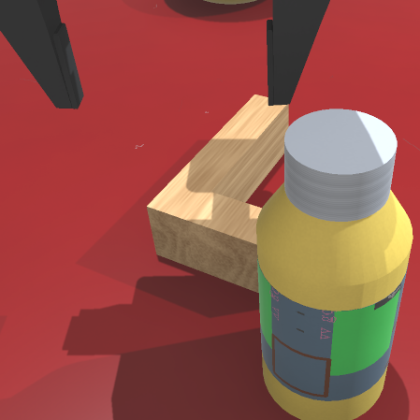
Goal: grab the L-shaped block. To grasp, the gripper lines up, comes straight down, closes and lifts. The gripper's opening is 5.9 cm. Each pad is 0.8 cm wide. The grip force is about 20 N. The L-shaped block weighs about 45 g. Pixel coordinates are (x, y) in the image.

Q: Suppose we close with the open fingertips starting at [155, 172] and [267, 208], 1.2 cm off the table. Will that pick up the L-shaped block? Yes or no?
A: Yes
